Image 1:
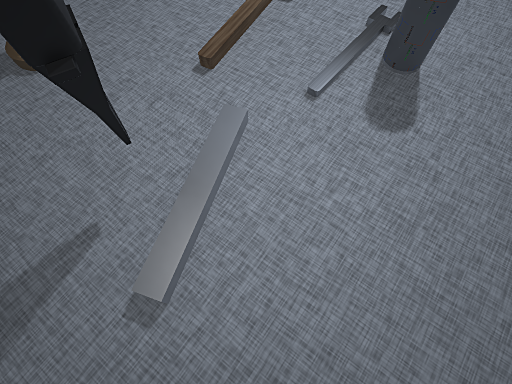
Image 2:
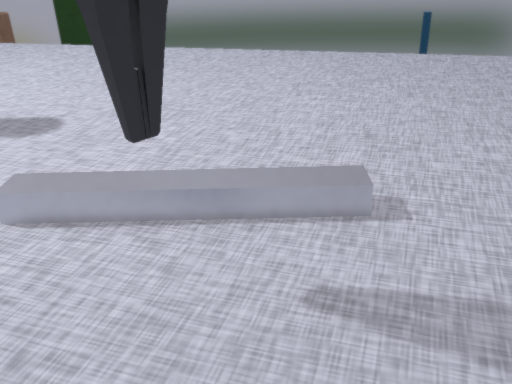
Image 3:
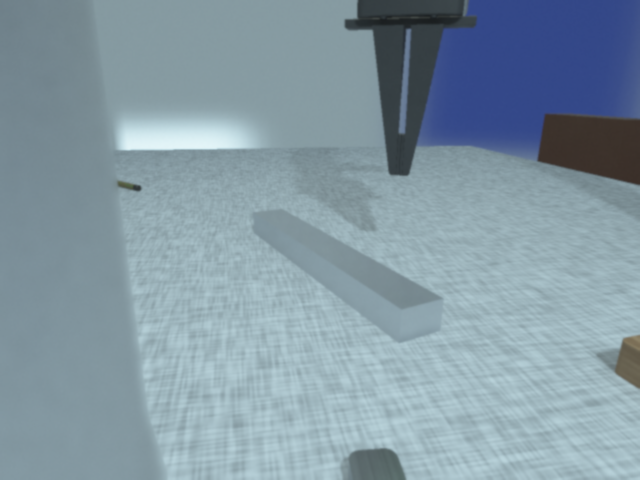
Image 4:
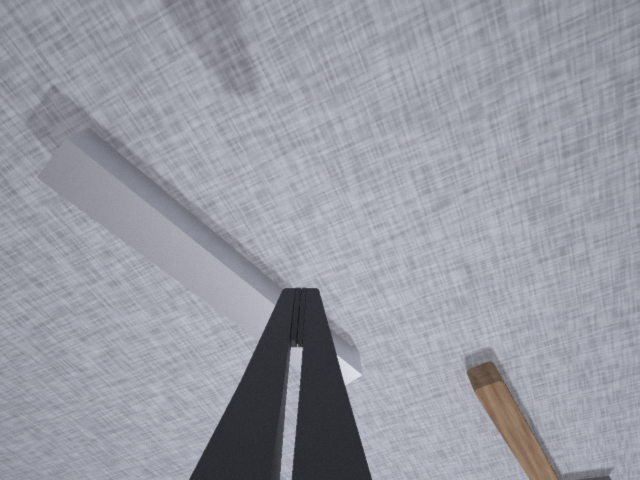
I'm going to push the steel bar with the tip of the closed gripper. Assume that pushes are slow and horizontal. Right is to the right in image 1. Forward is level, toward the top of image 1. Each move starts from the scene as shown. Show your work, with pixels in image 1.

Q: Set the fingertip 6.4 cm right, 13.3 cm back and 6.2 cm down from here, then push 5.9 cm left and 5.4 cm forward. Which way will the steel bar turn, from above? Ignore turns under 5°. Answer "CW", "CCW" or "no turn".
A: Center of mass: (199, 190)
Path: (196, 296) to (142, 240)
Looking along the push, its line passes 7.6 cm left of the center of mass.
Pushing on the left turns it clockwise.
Answer: CW

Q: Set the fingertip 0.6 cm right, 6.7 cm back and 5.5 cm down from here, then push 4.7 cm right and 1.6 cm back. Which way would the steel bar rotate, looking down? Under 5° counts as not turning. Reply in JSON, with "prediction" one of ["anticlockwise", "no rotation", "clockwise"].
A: Center of mass: (199, 190)
Path: (143, 226) to (188, 241)
Looking along the push, its line passes 5.6 cm right of the center of mass.
Pushing on the right turns it counterclockwise.
Answer: {"prediction": "anticlockwise"}
